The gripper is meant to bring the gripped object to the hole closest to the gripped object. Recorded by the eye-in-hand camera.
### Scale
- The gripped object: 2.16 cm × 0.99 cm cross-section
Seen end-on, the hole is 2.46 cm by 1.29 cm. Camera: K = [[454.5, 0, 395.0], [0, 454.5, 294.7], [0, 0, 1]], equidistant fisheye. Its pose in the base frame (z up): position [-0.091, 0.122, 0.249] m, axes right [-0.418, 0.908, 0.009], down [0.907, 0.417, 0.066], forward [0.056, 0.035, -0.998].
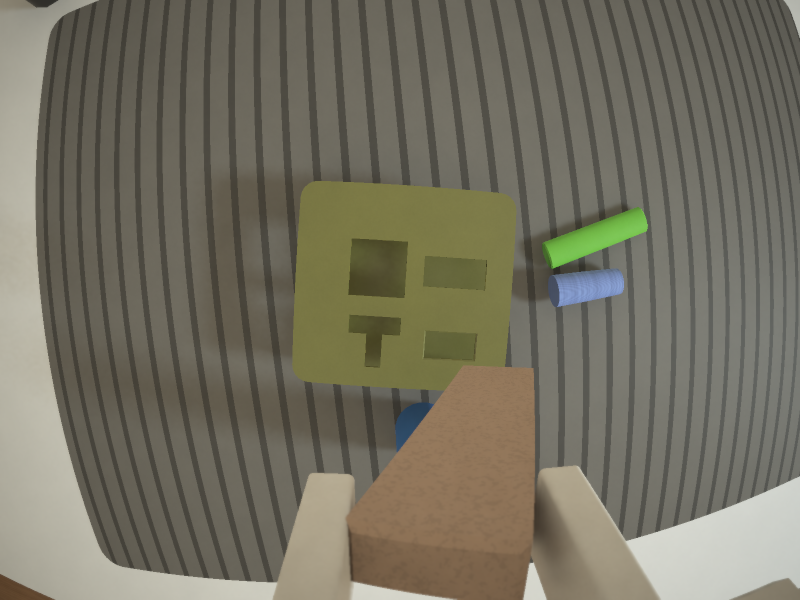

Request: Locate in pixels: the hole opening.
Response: (450, 346)

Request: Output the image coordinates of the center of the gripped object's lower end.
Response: (497, 381)

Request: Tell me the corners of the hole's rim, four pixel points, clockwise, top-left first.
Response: (425, 331), (476, 334), (473, 360), (423, 358)

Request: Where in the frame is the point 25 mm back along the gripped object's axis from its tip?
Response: (490, 404)

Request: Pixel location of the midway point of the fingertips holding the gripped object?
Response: (445, 509)

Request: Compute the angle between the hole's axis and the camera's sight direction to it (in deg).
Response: 13°

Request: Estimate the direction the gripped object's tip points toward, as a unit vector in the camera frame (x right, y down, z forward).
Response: [0.29, -0.05, 0.96]

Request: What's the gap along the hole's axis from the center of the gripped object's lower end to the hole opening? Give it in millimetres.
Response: Unclear from nearly end-on: roughly 78 to 101 mm. A side view would settle it.

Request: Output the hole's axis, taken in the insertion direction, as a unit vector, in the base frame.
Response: [0.00, 0.00, -1.00]

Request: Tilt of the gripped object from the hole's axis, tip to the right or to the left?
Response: right

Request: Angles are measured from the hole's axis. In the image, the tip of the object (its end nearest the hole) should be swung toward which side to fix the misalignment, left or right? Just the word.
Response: left

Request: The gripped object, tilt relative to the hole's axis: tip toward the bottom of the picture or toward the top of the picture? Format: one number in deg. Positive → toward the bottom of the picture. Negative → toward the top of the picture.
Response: 1

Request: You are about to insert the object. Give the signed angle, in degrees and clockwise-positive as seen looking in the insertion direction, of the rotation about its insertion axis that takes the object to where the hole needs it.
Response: +4°

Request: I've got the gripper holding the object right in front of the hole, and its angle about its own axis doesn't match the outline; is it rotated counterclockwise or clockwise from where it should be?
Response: It's rotated 4° counterclockwise from where it should be.

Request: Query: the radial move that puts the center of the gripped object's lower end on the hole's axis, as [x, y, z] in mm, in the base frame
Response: [5.0, -2.6, 0.0]

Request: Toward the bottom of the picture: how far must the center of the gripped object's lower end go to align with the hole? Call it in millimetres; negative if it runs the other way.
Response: 3.4

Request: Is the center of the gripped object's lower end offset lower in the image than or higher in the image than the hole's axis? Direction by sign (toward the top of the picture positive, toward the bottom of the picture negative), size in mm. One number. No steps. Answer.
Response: 3.4

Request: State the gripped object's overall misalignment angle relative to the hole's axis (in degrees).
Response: 17°
